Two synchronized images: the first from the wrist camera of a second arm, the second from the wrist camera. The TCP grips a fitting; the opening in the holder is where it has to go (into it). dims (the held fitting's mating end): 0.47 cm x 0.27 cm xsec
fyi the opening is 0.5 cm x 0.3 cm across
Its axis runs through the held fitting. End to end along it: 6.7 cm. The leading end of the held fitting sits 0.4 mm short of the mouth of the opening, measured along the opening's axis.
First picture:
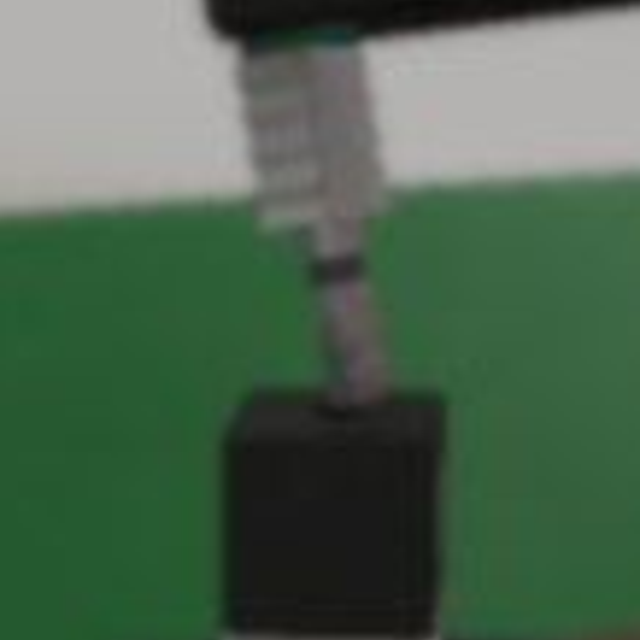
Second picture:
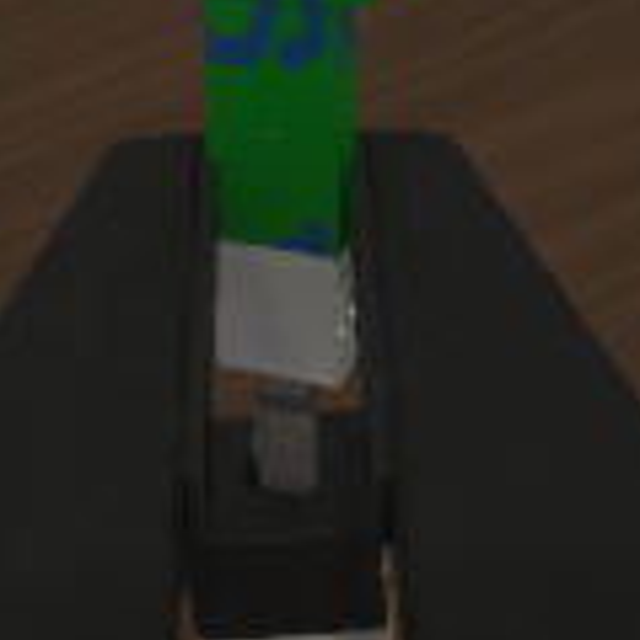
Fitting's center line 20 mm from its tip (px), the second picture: [284, 266]
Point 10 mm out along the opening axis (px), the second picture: [261, 386]
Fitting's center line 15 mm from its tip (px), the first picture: [319, 170]
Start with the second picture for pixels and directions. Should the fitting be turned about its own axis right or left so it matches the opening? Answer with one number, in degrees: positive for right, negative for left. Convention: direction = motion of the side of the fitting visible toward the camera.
20.7
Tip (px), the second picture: [287, 481]
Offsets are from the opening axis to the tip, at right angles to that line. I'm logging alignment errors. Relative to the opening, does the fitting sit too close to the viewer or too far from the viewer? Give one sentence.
It sits too close to the viewer.
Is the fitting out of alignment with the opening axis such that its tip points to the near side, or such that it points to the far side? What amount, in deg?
9.5 degrees to the near side
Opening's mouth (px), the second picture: [274, 473]
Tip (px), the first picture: [358, 401]
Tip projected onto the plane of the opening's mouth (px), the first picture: [358, 407]
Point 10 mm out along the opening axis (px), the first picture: [337, 255]
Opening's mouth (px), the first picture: [337, 410]
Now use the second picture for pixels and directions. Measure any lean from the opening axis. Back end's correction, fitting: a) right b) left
b
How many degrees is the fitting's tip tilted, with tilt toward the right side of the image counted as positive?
-5.9°
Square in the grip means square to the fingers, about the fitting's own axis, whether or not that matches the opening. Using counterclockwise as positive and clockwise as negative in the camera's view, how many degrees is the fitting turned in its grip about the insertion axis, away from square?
-20.7°
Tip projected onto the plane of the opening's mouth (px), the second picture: [288, 484]
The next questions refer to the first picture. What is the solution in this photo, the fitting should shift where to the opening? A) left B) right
A
